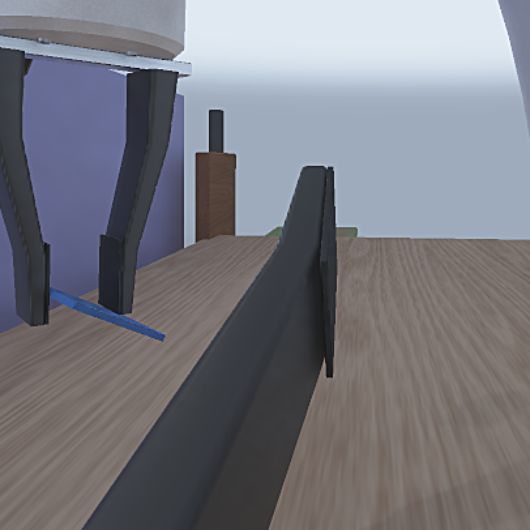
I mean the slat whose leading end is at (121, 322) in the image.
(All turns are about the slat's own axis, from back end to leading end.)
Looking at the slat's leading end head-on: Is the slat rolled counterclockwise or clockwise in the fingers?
clockwise
